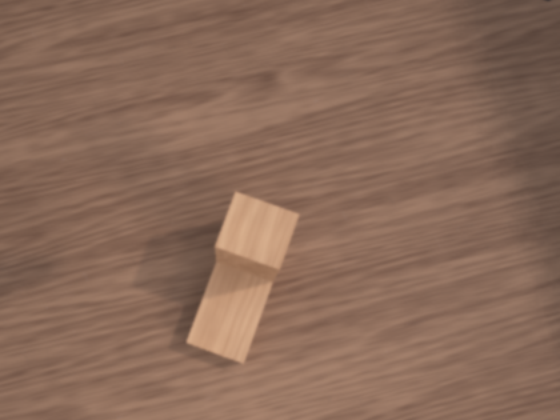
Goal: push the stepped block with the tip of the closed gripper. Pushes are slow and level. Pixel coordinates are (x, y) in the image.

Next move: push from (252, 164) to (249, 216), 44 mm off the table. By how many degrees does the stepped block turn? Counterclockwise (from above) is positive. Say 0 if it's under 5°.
0

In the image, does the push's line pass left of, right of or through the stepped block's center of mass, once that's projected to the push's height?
Through it

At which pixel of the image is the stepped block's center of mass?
(247, 262)

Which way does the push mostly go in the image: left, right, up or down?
down
